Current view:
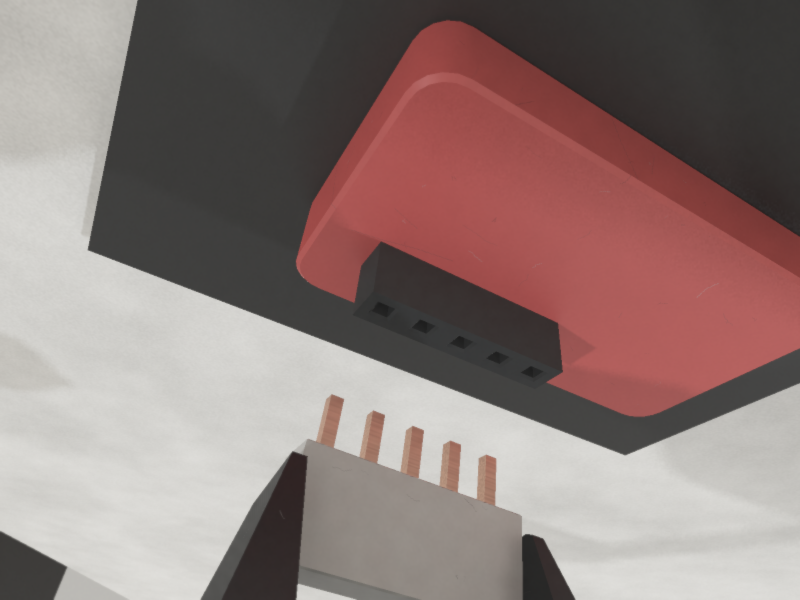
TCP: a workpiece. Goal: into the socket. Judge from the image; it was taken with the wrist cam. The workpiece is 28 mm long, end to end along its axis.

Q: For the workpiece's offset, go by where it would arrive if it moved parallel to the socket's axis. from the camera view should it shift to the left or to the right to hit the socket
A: to the right
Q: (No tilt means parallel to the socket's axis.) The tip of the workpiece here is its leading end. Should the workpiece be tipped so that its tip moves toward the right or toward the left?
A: Its tip should move toward the left.
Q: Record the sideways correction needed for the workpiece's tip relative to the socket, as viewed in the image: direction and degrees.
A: Left, 2°
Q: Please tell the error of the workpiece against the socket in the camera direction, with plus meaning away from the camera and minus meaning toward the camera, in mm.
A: +10 mm
